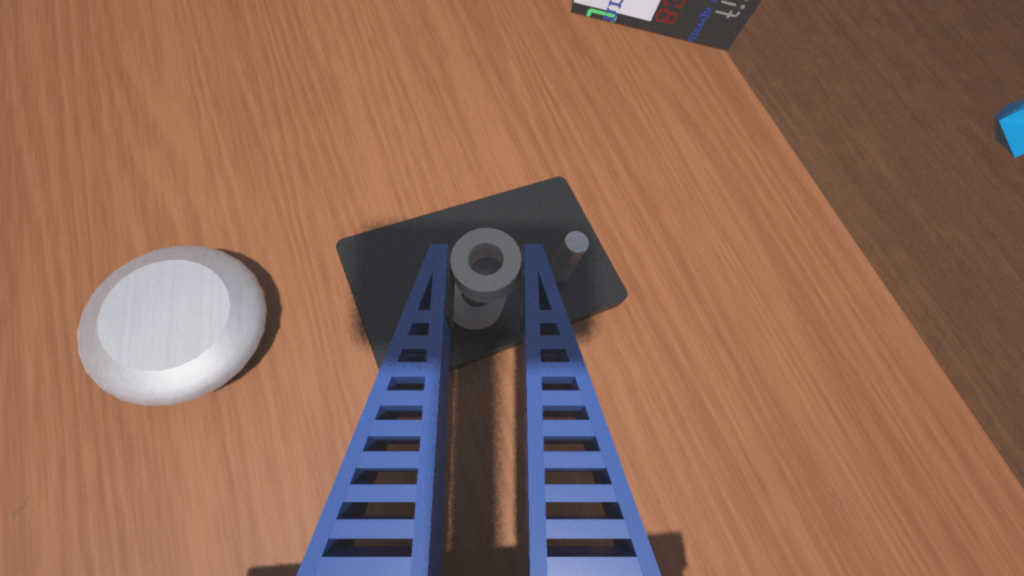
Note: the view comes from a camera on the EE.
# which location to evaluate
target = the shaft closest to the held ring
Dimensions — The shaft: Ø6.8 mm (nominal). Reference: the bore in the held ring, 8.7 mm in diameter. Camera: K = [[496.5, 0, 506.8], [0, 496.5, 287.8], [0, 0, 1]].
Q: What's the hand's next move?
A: Tilt the held ring's top 9 degrees to the right and 3 degrees further from the camera, pivoting on its leading end. Shift the held ring 1 mm to the left. Then guide it straight on.
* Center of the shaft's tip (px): (481, 273)
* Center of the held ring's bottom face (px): (487, 272)
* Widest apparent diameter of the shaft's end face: 26 px
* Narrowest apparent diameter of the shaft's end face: 23 px
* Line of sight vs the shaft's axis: 25 degrees
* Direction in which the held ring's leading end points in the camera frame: [0.00, 0.38, 0.92]
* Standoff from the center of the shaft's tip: 3 mm
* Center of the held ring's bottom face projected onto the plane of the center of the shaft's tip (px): (485, 276)
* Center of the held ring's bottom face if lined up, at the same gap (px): (483, 268)
